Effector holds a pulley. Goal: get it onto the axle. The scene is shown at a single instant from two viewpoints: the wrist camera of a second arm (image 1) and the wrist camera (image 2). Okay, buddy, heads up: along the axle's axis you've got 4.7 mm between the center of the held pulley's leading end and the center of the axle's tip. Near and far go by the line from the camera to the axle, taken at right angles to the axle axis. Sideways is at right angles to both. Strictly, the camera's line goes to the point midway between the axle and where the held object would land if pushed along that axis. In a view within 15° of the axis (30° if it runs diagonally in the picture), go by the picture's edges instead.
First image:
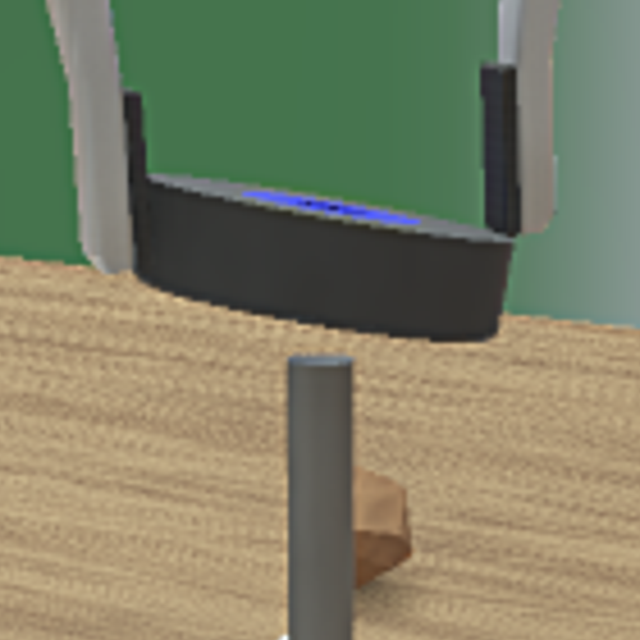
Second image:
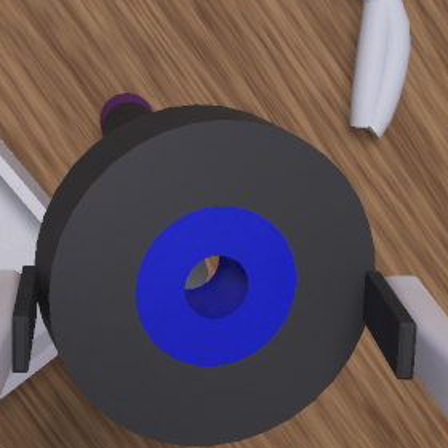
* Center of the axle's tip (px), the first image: [320, 359]
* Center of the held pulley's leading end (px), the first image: [315, 308]
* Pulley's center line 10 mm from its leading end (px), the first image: [330, 212]
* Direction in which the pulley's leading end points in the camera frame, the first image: [-0.17, 0.96, 0.21]
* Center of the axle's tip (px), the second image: [179, 273]
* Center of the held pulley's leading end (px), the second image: [189, 259]
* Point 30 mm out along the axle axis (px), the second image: [212, 368]
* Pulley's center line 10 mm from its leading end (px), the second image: [215, 286]
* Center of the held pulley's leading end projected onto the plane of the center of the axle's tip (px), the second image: [185, 248]
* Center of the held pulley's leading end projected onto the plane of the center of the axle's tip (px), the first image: [315, 353]
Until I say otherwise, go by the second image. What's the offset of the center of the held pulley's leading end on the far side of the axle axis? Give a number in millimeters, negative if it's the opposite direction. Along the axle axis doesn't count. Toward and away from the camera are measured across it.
-2.9
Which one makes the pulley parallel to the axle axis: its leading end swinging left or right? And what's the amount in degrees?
Right, 10 degrees
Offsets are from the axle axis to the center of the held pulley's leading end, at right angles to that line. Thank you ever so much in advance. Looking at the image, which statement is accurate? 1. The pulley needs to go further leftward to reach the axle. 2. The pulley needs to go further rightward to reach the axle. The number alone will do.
1
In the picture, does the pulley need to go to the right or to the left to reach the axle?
It needs to go to the left.
